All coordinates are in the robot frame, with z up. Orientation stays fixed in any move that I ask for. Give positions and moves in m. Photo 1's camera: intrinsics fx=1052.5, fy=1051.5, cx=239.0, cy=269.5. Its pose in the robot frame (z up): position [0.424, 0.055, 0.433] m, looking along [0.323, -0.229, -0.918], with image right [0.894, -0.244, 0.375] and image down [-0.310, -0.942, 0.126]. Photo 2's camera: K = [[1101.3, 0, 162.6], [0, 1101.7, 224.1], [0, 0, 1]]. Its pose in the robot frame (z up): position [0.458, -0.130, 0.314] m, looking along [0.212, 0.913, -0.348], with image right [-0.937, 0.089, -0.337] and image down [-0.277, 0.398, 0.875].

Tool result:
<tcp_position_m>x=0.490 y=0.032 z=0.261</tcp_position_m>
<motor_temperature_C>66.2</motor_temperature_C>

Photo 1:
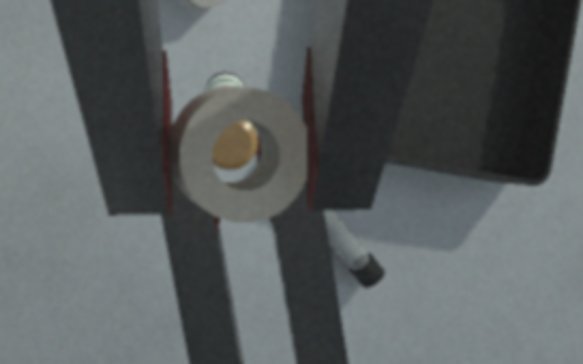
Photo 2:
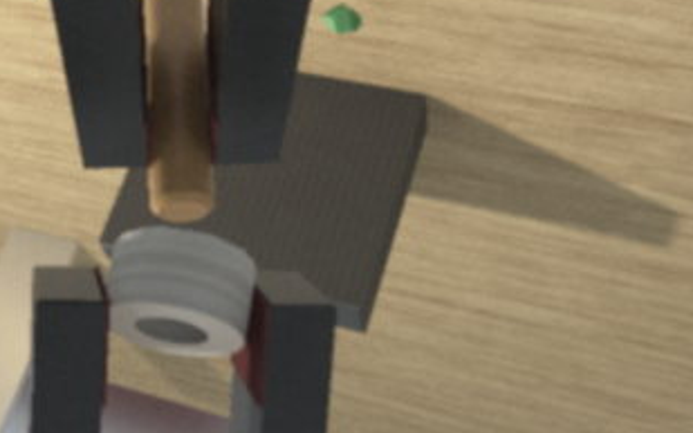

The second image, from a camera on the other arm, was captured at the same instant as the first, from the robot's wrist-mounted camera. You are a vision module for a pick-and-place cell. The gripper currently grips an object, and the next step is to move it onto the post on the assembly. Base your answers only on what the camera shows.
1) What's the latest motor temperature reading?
66.2 C

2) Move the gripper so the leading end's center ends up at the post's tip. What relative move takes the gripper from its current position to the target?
x=0.003 y=0.000 z=-0.007
